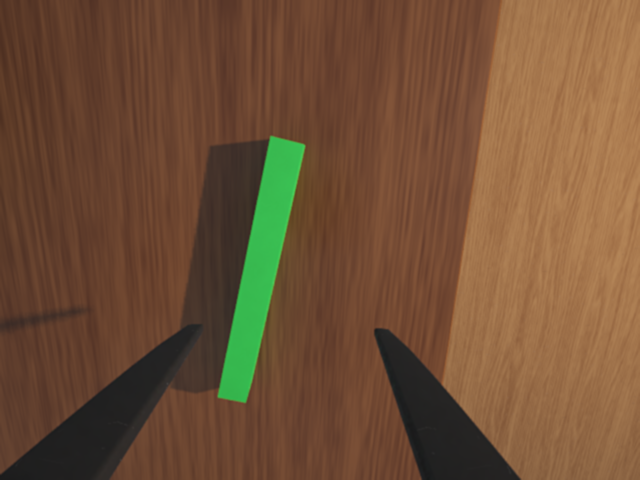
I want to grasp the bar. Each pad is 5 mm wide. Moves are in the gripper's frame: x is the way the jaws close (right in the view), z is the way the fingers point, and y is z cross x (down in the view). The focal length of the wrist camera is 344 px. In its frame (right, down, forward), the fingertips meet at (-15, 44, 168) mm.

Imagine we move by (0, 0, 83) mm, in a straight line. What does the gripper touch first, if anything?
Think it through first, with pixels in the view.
Path of the gripper's tip: (289, 329) to (297, 273)
Height above the table: 119 mm to 37 mm
Nothing is in the way.
Answer: Nothing
